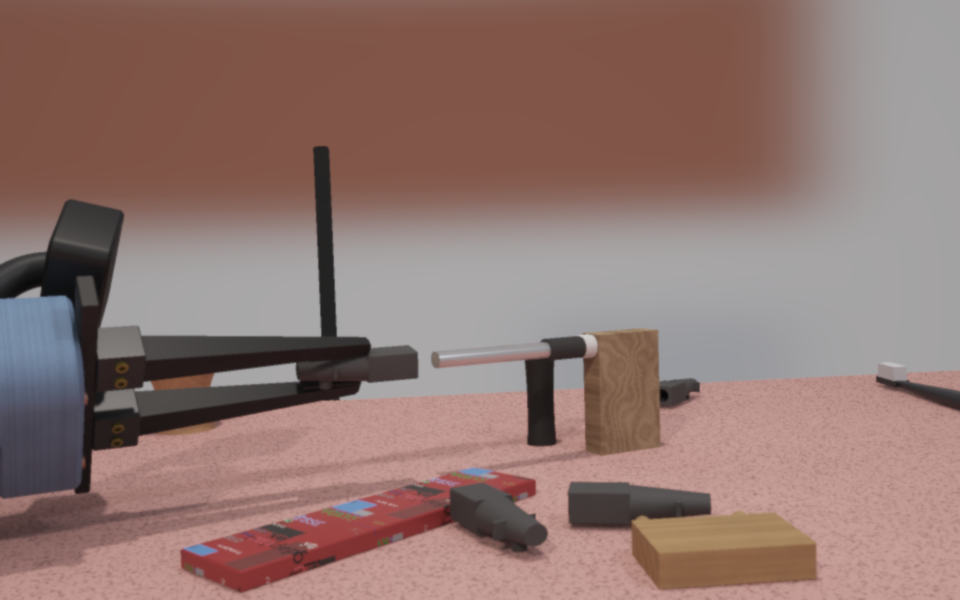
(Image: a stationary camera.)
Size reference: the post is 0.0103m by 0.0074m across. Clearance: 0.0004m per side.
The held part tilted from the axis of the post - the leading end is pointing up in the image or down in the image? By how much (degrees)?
0°
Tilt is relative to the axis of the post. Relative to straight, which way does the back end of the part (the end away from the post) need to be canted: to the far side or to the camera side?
Camera side
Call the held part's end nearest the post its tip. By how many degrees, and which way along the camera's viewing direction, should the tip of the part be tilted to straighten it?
6° away from the camera
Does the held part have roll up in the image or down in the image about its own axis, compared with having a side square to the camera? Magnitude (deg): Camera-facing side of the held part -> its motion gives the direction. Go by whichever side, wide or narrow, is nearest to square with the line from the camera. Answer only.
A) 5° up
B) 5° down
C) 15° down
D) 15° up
C
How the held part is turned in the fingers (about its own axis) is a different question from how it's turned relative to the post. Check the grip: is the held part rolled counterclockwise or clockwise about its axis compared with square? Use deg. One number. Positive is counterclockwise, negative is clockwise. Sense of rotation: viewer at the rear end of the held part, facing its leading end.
+31
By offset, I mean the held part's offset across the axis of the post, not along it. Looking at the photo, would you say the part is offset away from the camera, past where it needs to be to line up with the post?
No
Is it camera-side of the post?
Yes.
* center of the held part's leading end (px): (413, 361)
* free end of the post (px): (435, 360)
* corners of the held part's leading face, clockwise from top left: (408, 344), (418, 351), (418, 378), (408, 370)
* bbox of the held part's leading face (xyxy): [408, 344, 418, 378]
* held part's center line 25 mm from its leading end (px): (358, 366)
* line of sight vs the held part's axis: 74°
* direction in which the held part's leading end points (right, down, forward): [0.94, -0.06, 0.34]
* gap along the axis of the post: 12.3 mm
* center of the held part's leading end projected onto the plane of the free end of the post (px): (439, 359)
